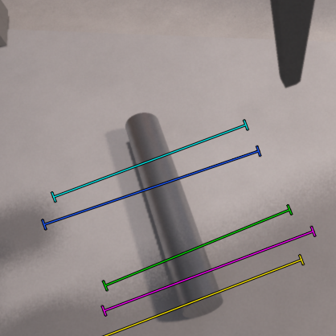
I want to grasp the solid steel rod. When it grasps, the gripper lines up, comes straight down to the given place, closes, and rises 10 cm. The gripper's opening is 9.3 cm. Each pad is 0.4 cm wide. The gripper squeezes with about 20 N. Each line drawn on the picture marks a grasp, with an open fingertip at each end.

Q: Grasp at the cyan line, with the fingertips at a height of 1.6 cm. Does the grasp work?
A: No
